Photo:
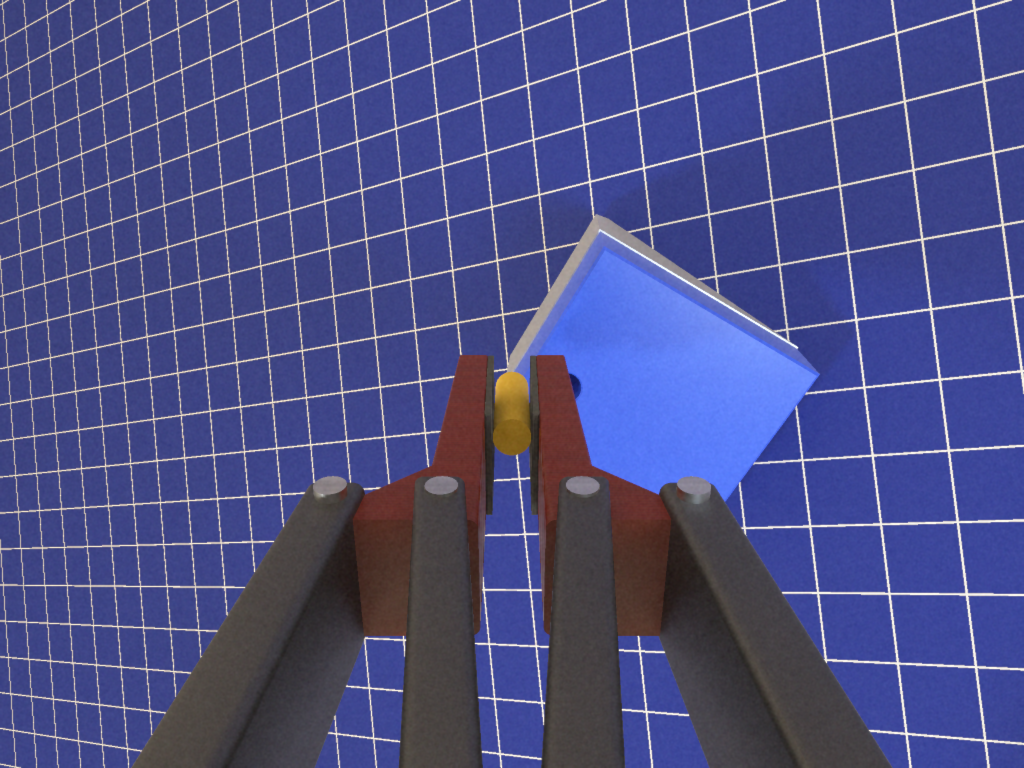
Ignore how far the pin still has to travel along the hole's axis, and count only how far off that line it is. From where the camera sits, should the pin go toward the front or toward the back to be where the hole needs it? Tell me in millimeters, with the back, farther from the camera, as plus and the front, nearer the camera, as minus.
+6.3 mm
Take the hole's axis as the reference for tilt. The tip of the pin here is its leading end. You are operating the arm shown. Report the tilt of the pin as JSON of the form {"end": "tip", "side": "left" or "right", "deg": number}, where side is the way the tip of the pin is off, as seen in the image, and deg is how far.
{"end": "tip", "side": "left", "deg": 3.2}
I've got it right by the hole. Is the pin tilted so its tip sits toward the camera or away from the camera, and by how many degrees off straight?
Tip away from the camera, 1.9°
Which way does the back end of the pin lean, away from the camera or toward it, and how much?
Toward the camera, 1.9 degrees.
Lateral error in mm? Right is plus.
-11.8 mm
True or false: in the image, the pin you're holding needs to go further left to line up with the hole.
False
